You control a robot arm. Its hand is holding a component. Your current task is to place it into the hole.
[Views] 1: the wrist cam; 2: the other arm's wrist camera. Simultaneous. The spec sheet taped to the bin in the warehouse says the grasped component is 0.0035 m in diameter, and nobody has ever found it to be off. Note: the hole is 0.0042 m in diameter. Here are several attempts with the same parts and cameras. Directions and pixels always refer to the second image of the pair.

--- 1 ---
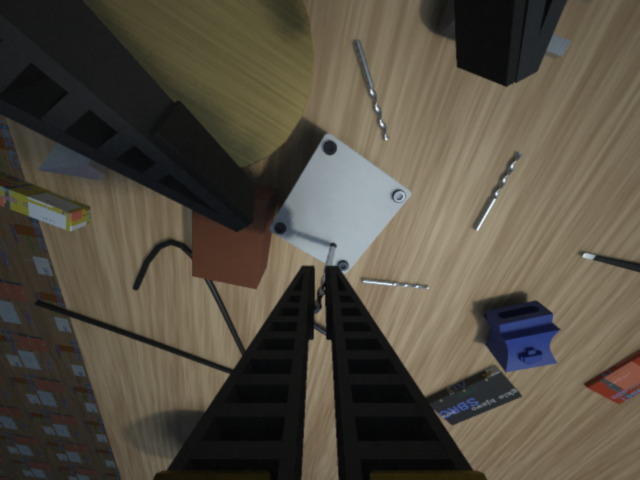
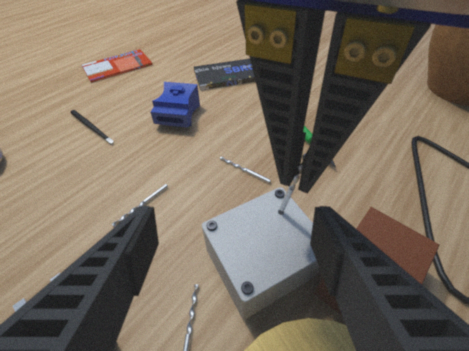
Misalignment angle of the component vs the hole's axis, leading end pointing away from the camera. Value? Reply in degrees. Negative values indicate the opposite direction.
1
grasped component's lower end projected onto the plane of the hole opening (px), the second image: [281, 212]
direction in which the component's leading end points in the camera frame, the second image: [-0.10, 0.61, 0.79]

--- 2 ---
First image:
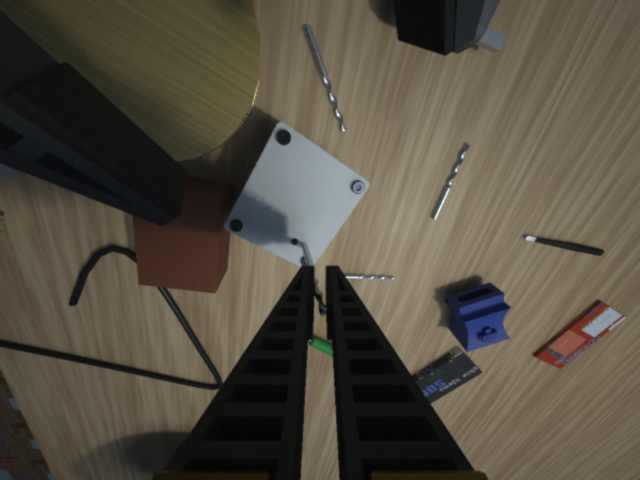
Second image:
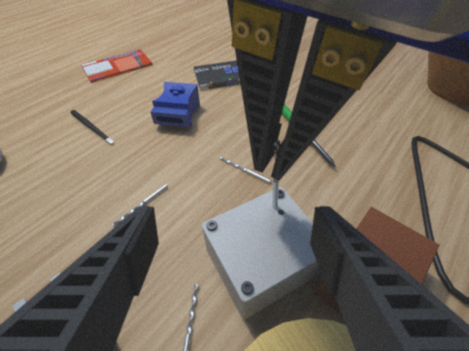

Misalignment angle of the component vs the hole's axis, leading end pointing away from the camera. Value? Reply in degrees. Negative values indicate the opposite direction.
-5
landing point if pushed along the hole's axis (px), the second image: [275, 206]
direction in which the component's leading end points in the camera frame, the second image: [0.08, 0.73, 0.68]

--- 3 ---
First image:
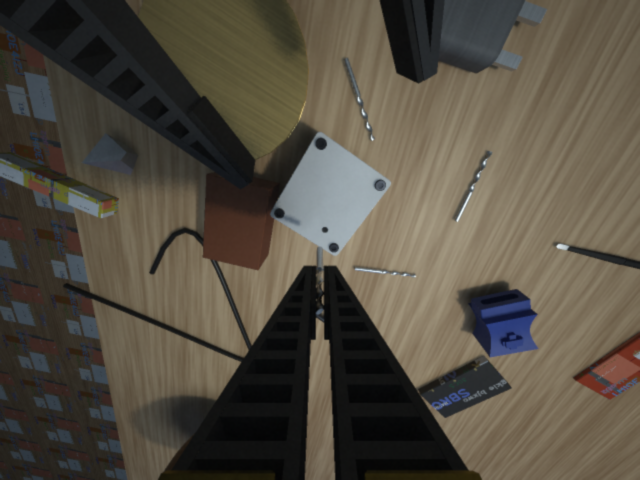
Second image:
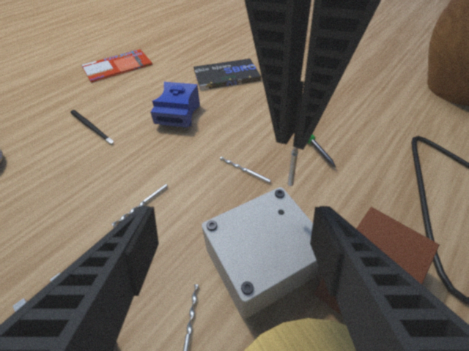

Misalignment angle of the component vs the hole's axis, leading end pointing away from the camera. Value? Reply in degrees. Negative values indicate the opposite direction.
-4
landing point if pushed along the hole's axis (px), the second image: [285, 210]
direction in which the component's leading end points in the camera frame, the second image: [0.05, 0.71, 0.70]
